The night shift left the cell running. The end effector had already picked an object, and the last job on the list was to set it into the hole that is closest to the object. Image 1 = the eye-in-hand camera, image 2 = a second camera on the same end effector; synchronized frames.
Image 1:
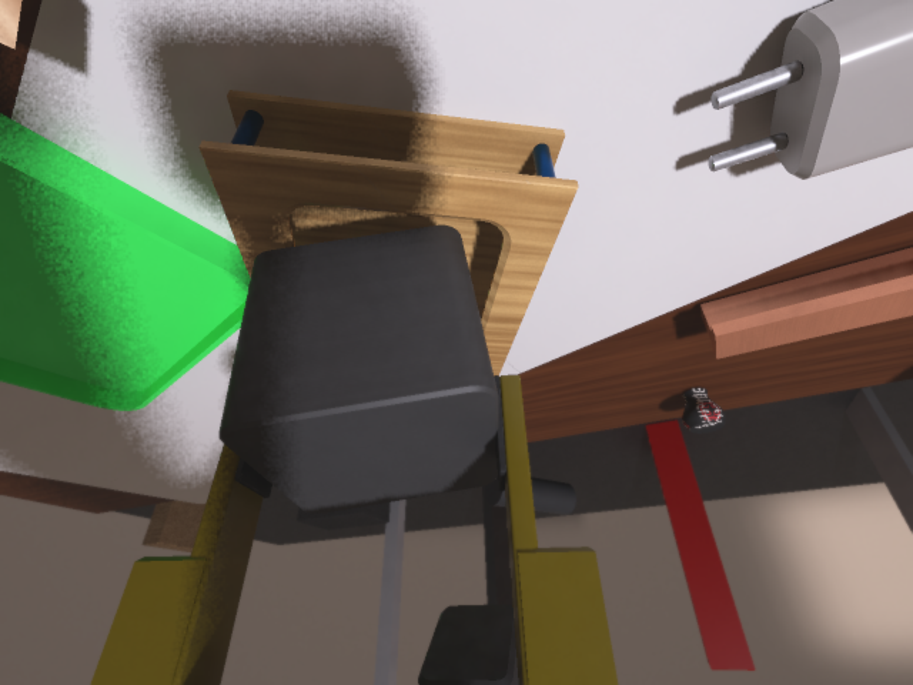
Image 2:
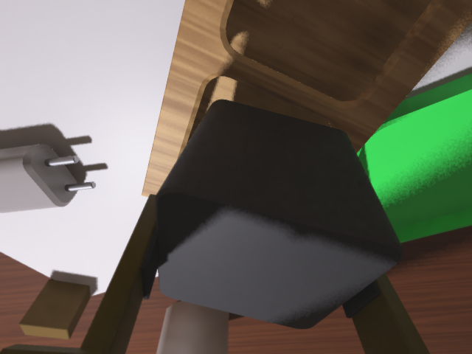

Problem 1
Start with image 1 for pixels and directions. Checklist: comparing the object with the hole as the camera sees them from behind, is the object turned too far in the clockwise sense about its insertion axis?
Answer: No
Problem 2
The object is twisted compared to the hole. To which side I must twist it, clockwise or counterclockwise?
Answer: Clockwise
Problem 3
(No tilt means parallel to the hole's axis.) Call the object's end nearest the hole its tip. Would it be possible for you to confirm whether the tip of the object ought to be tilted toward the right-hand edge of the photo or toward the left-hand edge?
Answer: It ought to be tilted toward the right-hand edge.
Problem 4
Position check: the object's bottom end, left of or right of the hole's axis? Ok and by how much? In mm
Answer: left, 5.9 mm
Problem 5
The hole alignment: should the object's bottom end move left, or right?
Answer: right
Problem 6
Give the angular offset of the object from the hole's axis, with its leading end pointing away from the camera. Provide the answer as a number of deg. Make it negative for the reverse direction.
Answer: 5
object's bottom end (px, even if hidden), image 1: (377, 307)
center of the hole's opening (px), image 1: (397, 290)
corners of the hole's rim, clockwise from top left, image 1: (281, 206), (509, 227), (474, 346), (315, 337)
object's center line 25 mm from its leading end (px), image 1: (380, 372)
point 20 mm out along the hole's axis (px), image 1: (393, 341)
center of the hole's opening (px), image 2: (249, 159)
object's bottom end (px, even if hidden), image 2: (262, 170)
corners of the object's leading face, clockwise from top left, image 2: (213, 97), (351, 133), (297, 221), (199, 196)
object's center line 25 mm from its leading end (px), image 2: (259, 209)
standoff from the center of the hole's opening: 6.9 mm
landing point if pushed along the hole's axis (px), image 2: (261, 161)
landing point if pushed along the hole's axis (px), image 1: (379, 290)
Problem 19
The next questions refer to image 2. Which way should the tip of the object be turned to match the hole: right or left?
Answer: Left
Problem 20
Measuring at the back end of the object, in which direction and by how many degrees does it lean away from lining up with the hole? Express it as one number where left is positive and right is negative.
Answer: +9°
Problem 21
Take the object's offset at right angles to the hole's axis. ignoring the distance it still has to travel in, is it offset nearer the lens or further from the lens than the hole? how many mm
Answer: further from the lens, 2.6 mm
